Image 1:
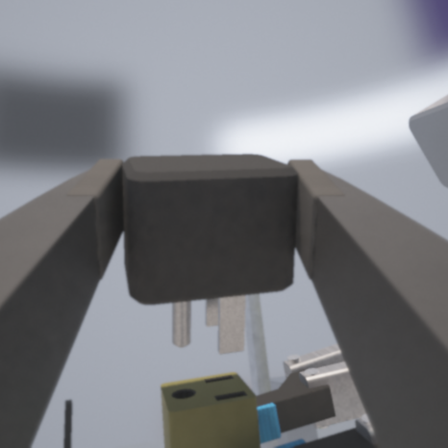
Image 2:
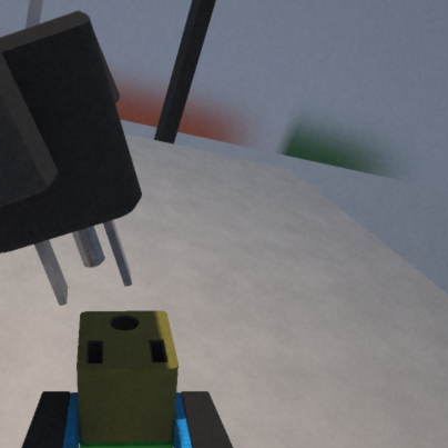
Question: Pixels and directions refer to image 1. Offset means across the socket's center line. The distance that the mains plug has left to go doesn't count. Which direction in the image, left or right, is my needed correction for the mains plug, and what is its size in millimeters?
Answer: Left, 1 mm
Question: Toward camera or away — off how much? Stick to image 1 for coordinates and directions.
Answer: 6 mm toward the camera.
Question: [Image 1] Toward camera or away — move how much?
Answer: 6 mm away from the camera.
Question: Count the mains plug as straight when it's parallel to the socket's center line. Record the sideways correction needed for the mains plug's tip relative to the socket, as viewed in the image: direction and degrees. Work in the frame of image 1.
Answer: Right, 5°
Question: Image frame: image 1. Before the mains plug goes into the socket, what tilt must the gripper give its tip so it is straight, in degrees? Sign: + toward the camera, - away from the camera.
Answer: +17°
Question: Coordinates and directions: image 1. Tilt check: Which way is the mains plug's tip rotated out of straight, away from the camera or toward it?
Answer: The tip is rotated 17° away from the camera.
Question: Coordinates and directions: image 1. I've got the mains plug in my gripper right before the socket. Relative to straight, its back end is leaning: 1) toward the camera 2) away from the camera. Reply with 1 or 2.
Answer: 1
